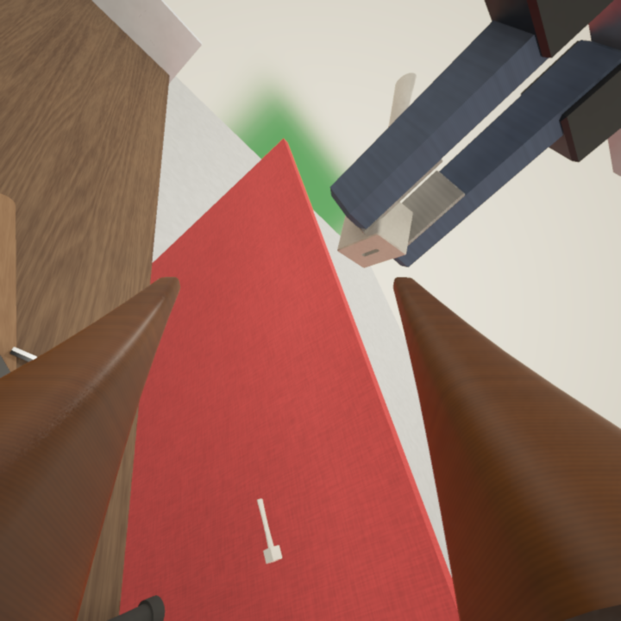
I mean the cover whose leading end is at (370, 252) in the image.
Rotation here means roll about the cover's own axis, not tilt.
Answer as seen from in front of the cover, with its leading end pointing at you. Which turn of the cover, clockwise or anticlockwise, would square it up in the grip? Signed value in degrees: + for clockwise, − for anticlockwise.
13

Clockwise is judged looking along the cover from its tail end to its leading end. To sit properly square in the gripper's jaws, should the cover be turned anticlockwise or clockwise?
anticlockwise
